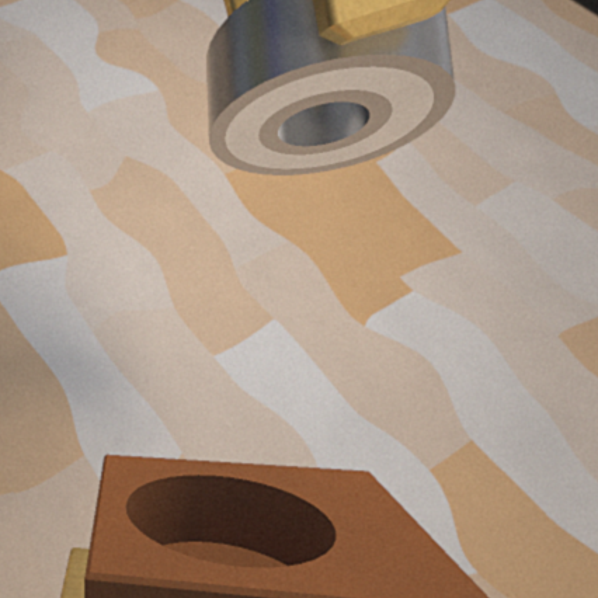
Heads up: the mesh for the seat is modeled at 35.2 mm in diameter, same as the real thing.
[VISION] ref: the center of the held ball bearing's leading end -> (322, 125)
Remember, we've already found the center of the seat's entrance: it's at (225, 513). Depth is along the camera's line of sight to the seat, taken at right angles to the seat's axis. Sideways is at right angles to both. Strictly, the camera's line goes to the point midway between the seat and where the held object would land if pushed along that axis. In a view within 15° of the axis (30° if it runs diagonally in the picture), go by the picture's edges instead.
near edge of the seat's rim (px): (216, 563)
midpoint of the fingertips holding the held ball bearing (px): (333, 65)
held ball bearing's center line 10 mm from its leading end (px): (318, 69)
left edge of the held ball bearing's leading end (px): (209, 143)
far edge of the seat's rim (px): (232, 477)
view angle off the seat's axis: 65.0°
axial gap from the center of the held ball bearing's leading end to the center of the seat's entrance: 66.1 mm
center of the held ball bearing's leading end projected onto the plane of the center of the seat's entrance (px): (291, 510)
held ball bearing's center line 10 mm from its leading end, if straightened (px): (328, 58)

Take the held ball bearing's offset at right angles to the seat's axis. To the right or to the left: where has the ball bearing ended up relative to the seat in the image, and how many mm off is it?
To the right, 10.8 mm

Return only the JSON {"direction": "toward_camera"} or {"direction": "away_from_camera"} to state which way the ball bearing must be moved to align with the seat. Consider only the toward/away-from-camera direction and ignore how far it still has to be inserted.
{"direction": "toward_camera"}

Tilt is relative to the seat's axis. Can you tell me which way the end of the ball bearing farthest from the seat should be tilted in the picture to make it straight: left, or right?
Right

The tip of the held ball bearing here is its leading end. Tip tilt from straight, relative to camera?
20.3° toward the camera.
